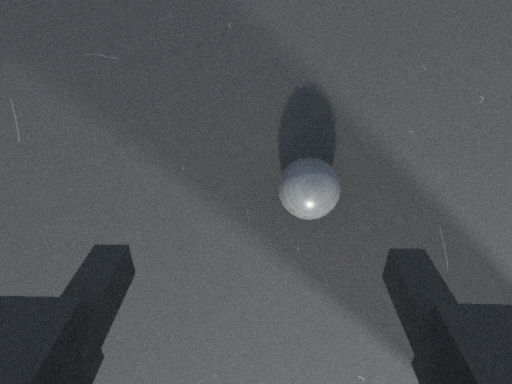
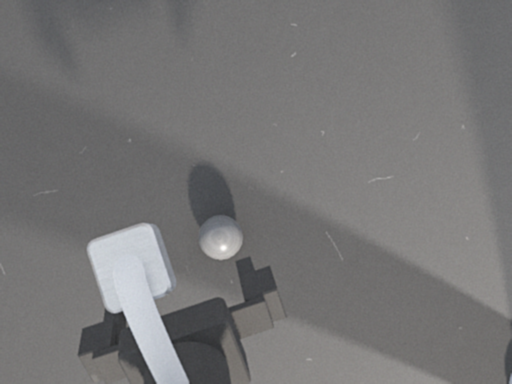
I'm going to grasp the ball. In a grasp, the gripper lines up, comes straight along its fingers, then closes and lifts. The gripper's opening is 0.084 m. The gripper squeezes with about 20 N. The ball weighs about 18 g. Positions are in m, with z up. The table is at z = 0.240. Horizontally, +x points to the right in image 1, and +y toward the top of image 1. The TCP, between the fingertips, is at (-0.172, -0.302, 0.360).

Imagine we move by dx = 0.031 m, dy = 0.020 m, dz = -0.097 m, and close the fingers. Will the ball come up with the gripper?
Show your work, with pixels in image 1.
Open fingertips: (242, 193) and (378, 195)
Their height above the table: 0.023 m
Way in: clear.
The fingers overlap it by 0.014 m from their tips.
Width at the pads: 0.036 m
Once gripped, the pads press on it about 20° from head-on.
Weight: about 18 g
Center of mass: (309, 188)
The pads can hold that.
Answer: Yes

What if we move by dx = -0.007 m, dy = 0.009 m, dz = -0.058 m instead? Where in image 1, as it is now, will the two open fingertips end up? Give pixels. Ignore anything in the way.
(162, 216) and (328, 218)

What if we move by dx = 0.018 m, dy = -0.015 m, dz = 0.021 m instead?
(169, 330) and (481, 336)

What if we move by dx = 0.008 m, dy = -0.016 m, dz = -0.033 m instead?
(181, 279) and (375, 282)

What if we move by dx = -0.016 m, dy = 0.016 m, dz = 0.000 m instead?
(84, 211) and (336, 214)

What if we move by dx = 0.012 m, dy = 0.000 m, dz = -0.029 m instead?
(188, 243) and (389, 246)

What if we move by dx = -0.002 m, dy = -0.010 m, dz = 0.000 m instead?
(128, 288) and (380, 292)

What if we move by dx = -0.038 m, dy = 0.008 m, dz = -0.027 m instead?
(67, 225) and (268, 227)
